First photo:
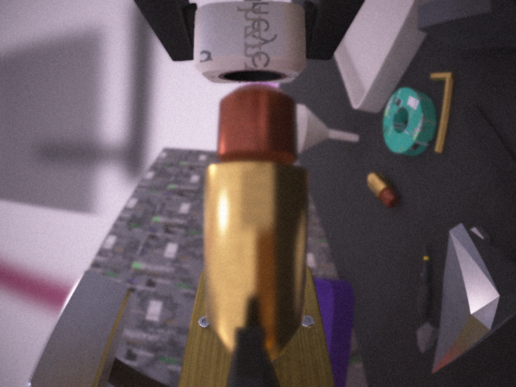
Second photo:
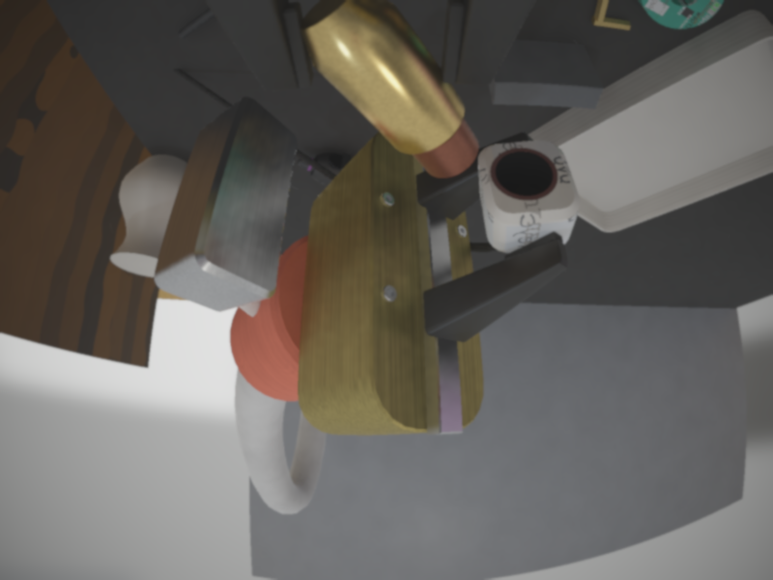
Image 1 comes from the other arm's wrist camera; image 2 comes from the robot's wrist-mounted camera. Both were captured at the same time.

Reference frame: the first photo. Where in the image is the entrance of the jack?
(252, 76)
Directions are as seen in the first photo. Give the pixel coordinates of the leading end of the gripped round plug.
(258, 95)
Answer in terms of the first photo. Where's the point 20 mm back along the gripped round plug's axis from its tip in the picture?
(256, 206)
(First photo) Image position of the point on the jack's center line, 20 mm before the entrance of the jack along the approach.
(252, 154)
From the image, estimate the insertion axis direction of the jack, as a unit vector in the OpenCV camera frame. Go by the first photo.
[0.00, -0.96, -0.28]
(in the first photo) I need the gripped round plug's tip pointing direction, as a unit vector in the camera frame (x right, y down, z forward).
[0.02, -1.00, 0.05]
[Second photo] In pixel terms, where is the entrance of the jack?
(524, 172)
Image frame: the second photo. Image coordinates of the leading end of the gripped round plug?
(454, 158)
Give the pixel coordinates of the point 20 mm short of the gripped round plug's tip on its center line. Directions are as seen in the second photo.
(411, 102)
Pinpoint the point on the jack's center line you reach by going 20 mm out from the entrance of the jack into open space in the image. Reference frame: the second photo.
(528, 112)
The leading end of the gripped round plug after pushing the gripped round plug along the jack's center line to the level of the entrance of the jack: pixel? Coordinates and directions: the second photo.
(456, 176)
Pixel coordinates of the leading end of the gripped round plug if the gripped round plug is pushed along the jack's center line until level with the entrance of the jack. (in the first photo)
(258, 60)
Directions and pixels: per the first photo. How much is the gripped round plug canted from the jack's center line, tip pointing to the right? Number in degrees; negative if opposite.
1
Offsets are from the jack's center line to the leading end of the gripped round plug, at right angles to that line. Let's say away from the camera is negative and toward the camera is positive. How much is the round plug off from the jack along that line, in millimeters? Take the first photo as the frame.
+17.0 mm
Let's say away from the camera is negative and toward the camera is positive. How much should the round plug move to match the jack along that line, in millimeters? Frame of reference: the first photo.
-17.0 mm
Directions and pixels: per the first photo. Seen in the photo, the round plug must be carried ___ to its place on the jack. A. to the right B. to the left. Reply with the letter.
B
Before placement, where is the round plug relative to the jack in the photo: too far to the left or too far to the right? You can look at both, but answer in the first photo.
It's too far to the right.
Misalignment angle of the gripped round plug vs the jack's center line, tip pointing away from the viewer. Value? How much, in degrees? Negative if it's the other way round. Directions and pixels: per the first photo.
19
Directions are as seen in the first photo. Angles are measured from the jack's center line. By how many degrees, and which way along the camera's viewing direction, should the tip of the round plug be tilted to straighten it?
19° toward the camera
